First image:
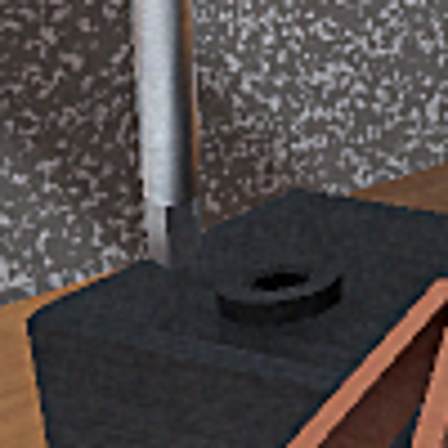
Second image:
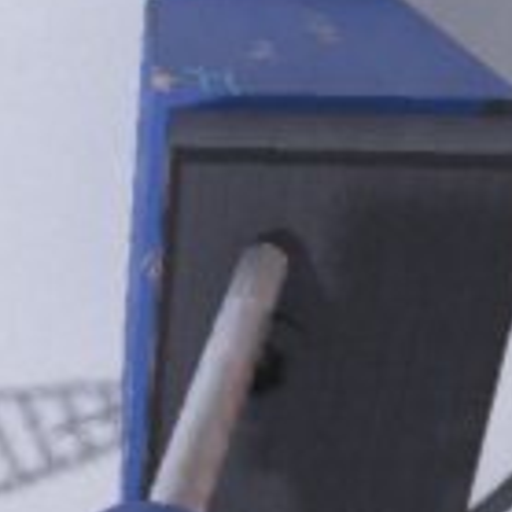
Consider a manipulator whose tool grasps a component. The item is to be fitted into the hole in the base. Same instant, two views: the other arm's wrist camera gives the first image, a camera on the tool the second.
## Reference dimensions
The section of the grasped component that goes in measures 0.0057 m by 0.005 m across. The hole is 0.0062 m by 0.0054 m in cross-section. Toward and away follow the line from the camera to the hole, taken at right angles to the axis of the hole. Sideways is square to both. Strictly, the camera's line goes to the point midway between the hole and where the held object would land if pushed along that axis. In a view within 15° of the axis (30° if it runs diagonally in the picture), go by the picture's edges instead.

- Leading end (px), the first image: [175, 253]
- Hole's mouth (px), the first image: [278, 277]
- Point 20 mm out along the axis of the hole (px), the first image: [256, 99]
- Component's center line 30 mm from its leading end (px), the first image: [164, 41]
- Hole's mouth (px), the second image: [260, 373]
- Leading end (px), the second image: [265, 262]
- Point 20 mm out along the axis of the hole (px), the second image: [274, 438]
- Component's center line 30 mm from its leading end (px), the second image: [200, 442]
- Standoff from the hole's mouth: 1.1 mm
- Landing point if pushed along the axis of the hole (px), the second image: [264, 259]
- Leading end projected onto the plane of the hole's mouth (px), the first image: [176, 262]
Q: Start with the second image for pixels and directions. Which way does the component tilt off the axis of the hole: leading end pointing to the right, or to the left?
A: Right
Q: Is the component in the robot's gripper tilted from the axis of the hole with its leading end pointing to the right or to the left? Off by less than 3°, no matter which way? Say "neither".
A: Right
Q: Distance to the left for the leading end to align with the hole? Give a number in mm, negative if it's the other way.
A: 3.5
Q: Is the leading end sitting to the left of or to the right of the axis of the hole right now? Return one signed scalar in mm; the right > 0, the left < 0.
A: 3.5
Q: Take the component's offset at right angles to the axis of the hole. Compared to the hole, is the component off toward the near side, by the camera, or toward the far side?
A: Toward the near side, 12.9 mm.
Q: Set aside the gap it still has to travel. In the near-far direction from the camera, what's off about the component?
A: It's too near the camera.
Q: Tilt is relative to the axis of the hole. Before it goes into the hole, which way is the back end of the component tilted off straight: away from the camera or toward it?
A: The back end is tilted 15° away from the camera.
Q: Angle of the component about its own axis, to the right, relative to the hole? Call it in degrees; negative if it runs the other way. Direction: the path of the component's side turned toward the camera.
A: 0
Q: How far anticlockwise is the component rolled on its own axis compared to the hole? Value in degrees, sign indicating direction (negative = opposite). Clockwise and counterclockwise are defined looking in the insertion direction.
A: 0
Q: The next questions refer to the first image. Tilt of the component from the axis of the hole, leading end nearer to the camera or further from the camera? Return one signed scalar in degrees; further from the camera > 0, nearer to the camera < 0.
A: 25
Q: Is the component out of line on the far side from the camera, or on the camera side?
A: On the far side from the camera, 8.8 mm.
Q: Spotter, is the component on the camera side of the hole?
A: No
